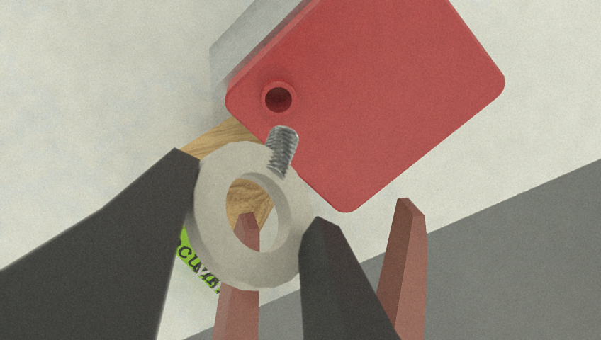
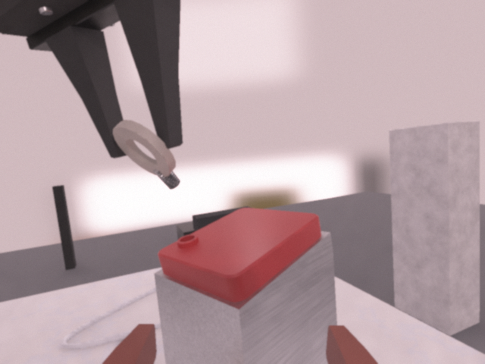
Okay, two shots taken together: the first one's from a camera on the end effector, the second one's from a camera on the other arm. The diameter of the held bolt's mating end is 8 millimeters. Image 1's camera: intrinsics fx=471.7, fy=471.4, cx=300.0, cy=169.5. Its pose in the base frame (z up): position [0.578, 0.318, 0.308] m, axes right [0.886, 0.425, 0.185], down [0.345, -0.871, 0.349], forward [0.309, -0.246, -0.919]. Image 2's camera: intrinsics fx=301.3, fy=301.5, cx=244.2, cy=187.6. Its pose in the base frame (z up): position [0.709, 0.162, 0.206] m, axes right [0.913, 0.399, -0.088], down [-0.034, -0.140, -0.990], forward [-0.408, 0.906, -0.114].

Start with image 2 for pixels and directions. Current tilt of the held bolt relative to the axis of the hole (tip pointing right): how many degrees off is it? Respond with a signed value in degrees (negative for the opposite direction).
23.1

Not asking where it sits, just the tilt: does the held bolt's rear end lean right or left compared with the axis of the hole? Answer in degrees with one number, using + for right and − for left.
-23.1

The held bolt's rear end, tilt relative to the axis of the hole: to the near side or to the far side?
Near side

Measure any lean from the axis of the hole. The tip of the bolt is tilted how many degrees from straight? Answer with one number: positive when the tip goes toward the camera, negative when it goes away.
-20.1°

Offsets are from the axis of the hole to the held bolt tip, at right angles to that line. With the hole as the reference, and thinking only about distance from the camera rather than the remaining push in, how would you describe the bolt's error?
Further from the camera than the target

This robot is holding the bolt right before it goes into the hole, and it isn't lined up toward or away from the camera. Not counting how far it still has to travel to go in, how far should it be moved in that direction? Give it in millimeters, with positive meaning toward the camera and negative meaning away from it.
+0.8 mm
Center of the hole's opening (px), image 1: x=278, y=100
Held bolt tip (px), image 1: x=284, y=135
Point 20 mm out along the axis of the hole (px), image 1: x=280, y=123
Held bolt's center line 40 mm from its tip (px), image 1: x=230, y=273
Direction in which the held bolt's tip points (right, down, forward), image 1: [0.26, -0.75, 0.60]
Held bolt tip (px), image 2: x=174, y=184
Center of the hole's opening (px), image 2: x=187, y=238
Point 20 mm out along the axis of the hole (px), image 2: x=178, y=204
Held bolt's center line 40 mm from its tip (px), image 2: x=123, y=125
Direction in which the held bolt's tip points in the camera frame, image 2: [0.46, 0.67, 0.58]
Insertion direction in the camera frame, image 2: [0.20, 0.95, 0.23]
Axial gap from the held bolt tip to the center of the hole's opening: 31.0 mm
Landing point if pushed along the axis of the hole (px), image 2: x=189, y=237
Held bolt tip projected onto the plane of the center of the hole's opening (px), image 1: x=281, y=96

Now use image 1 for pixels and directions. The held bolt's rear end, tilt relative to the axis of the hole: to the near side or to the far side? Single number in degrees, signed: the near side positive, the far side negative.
-23.3

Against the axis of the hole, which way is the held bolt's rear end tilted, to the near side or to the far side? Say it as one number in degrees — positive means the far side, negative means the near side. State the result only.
23.3
